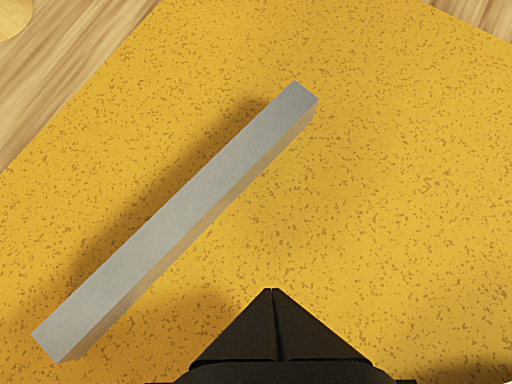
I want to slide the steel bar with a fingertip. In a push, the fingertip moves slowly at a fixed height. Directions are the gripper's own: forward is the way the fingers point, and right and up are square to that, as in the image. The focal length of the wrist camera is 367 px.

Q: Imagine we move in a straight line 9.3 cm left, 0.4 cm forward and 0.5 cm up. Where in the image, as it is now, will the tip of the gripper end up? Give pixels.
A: (69, 290)

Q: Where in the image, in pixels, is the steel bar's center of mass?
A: (194, 210)

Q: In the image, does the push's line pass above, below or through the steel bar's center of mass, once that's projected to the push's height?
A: Below it

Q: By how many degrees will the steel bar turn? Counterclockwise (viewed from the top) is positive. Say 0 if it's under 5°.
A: -14
